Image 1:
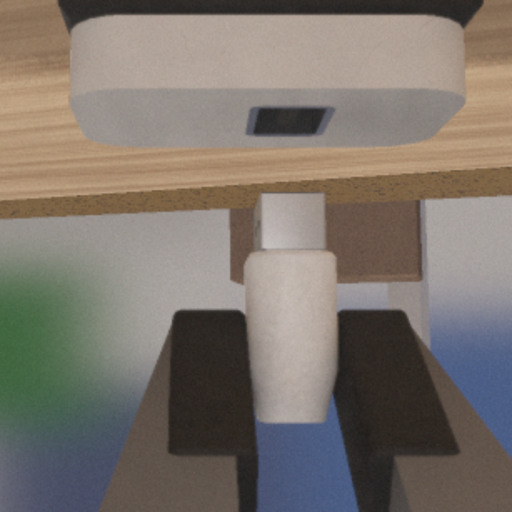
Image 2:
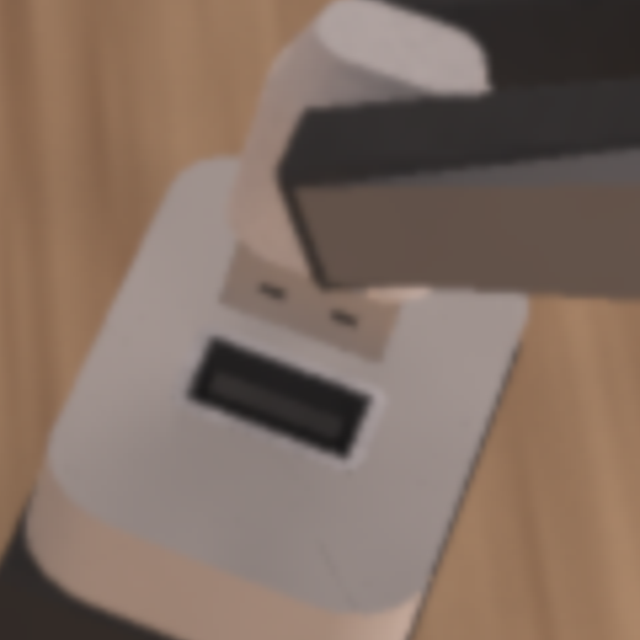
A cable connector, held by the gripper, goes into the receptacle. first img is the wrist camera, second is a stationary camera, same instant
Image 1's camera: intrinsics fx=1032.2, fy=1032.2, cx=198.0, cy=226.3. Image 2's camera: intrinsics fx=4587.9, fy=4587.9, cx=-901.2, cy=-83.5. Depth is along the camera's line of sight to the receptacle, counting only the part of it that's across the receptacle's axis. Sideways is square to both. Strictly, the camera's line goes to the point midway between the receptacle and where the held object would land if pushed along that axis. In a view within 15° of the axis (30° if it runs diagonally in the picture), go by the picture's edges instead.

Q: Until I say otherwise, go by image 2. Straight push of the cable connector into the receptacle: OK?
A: Yes. It's lined up and straight, so slide it straight in.
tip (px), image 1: (288, 200)
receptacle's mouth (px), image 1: (288, 121)
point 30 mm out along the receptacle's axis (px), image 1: (291, 369)
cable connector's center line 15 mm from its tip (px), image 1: (289, 325)
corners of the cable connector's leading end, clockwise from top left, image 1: (259, 191), (325, 191), (313, 208), (254, 208)
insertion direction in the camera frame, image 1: [0.00, -0.99, 0.15]
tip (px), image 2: (311, 305)
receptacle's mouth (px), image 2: (278, 397)
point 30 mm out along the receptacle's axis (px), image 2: (378, 107)
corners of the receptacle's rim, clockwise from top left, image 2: (211, 334), (374, 396), (347, 462), (182, 398)
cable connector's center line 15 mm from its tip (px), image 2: (360, 158)
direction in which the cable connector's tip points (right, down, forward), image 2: [-0.07, 0.76, 0.64]
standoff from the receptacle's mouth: 10 mm
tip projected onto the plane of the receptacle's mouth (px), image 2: (279, 396)
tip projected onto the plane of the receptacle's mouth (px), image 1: (287, 121)
